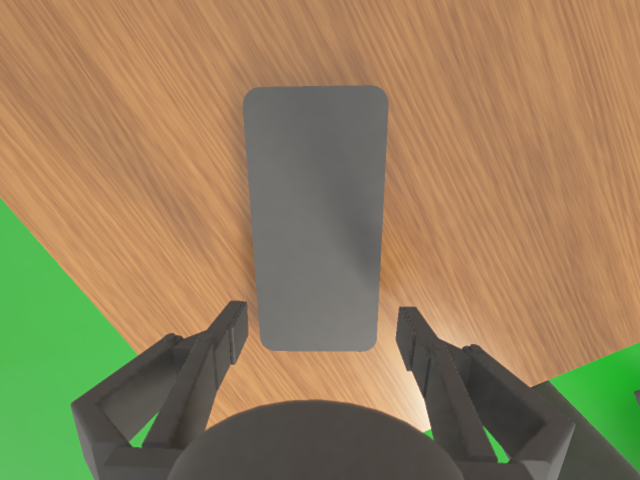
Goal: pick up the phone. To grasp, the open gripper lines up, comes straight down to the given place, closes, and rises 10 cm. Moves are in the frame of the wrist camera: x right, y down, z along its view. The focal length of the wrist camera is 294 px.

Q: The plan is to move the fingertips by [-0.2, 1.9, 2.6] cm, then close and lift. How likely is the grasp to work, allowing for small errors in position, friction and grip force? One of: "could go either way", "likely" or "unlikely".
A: could go either way

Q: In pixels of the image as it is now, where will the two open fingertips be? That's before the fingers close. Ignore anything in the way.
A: [254, 336] and [382, 340]

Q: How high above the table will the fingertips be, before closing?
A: 0.8 cm

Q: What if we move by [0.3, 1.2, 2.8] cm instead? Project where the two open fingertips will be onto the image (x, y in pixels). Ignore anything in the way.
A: [262, 325] and [390, 330]

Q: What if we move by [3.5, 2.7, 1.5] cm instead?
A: [311, 355] and [447, 360]

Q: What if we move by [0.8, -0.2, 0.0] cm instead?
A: [262, 314] and [411, 319]

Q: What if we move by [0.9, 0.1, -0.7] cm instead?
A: [262, 323] and [417, 328]
